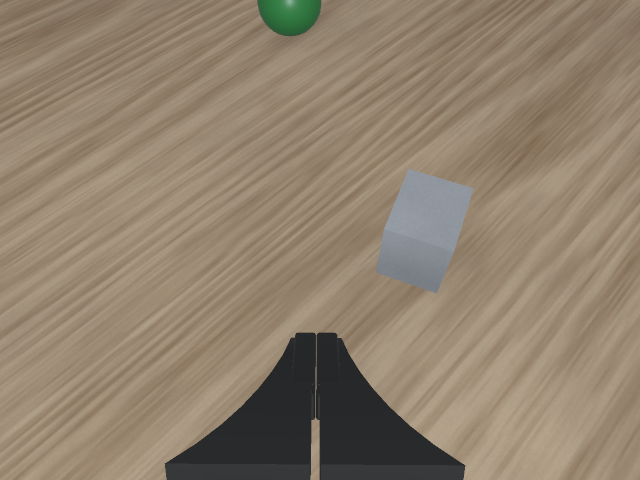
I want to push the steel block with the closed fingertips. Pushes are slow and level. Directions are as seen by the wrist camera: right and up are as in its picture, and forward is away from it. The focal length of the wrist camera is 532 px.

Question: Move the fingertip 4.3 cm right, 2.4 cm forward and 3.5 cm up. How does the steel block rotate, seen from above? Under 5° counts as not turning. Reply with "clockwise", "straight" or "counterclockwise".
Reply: counterclockwise
